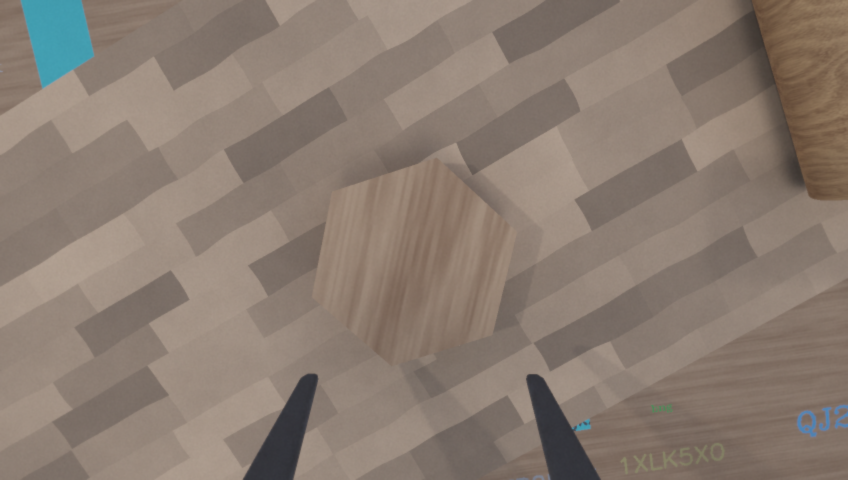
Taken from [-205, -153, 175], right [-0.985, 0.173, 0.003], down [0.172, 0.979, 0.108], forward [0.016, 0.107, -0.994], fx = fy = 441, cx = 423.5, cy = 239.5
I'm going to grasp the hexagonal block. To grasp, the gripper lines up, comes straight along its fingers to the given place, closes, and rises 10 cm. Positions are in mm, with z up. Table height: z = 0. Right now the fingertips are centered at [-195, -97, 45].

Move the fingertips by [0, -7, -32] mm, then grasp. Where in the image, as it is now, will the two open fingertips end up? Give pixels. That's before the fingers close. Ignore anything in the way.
[334, 325] and [504, 325]

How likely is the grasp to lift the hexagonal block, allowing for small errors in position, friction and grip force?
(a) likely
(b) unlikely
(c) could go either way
c
